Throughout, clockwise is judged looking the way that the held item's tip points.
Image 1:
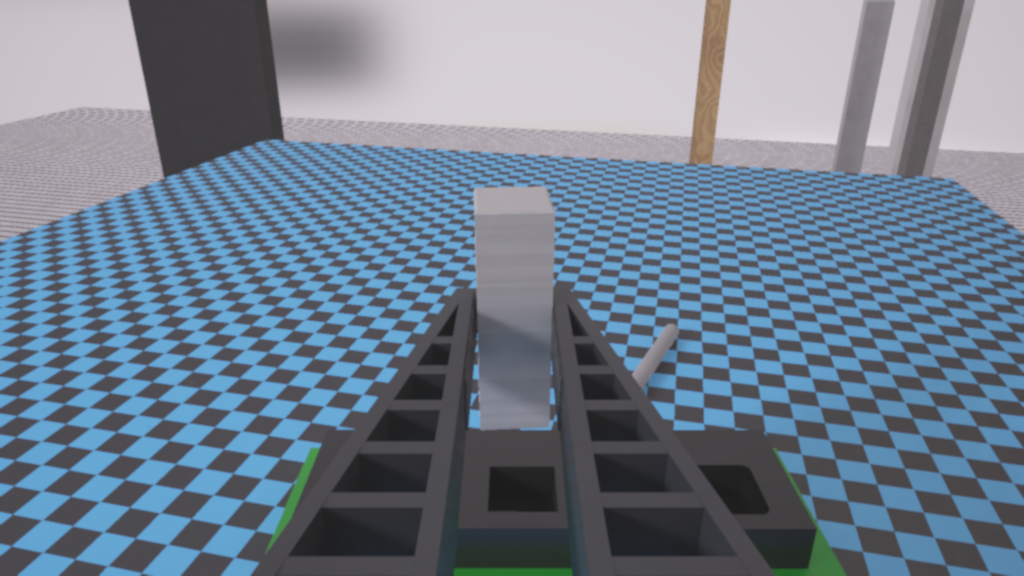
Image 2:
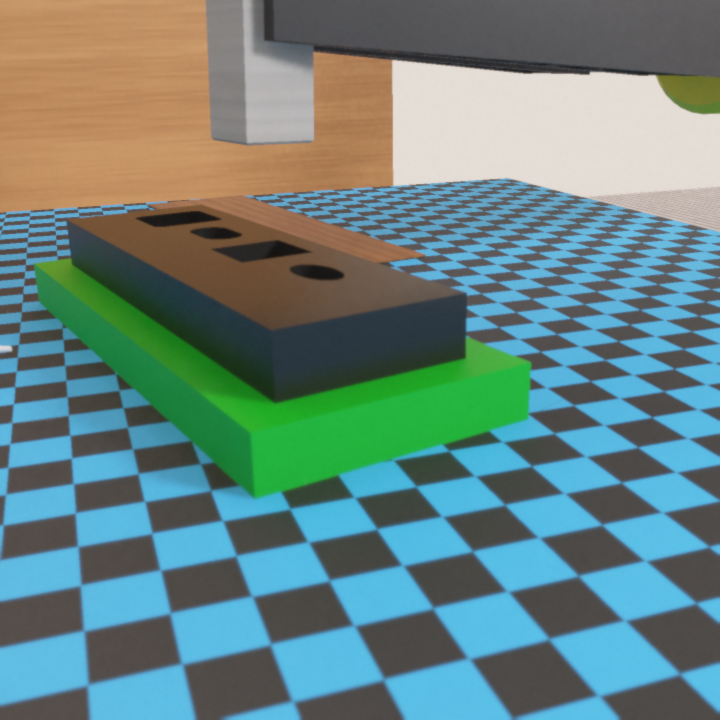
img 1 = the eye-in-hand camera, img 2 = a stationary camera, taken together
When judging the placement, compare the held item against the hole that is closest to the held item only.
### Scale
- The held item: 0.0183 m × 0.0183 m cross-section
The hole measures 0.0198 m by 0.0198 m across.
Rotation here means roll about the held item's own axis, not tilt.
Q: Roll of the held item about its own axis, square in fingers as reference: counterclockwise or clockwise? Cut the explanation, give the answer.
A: Counterclockwise
